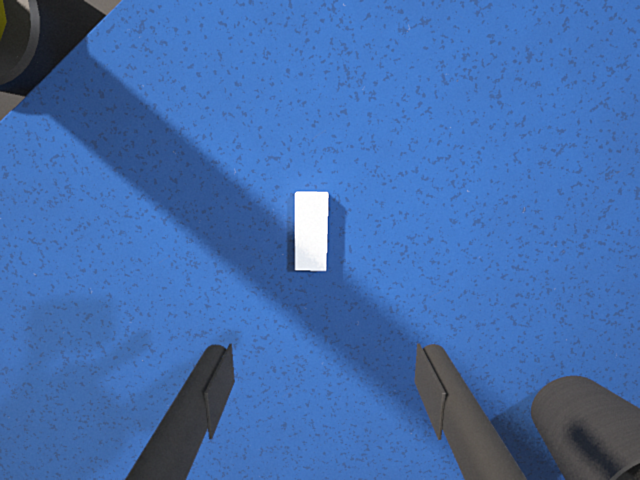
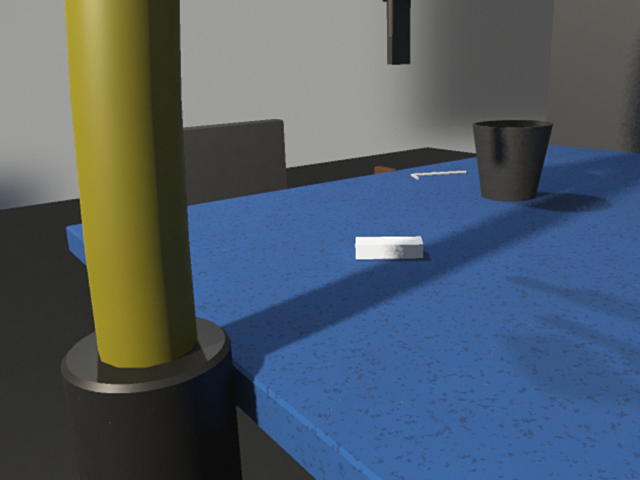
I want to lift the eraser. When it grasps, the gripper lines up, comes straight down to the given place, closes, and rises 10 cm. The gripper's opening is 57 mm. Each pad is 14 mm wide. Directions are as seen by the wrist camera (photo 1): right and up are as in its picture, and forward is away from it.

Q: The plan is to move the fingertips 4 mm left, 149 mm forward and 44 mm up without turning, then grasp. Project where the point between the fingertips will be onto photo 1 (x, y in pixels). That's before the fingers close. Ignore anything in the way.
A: [316, 232]

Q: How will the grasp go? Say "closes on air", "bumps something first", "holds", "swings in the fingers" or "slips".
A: holds
